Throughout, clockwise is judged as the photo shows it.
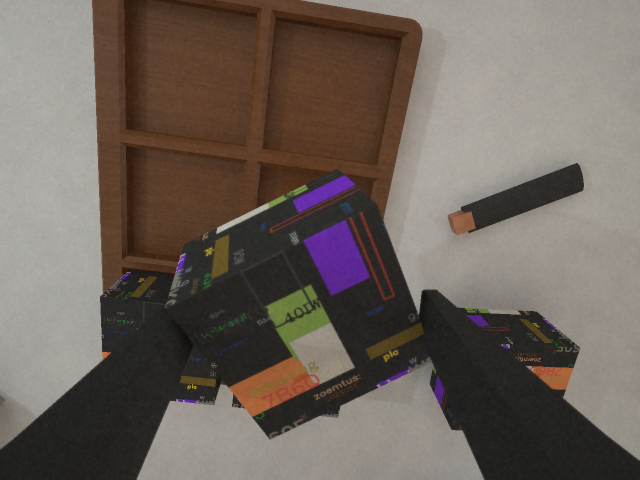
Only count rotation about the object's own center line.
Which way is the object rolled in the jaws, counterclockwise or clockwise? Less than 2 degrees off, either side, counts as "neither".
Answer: counterclockwise

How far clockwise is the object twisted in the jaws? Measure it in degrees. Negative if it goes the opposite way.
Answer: -24
